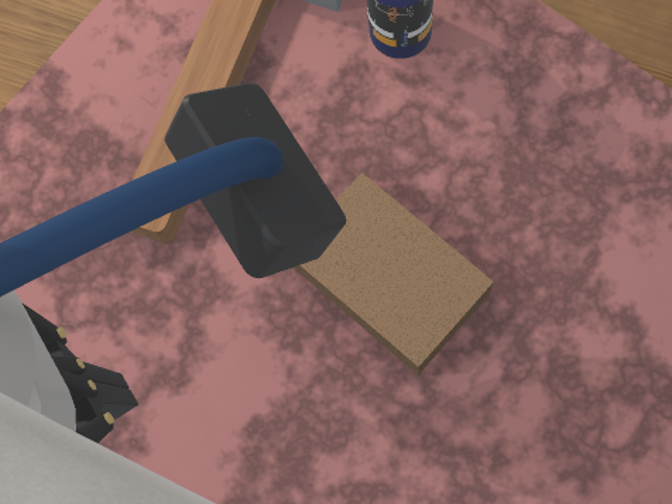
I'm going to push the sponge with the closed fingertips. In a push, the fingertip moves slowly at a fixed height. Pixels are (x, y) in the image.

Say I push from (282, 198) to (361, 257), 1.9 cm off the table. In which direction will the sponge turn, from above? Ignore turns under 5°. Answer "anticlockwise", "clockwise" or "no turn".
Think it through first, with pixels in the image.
In the image, it goes mostly right.
The center of mass is at (390, 273).
The push's line passes through the center of mass.
Pushing right, through the center of mass, slides it with almost no turn.
Answer: no turn
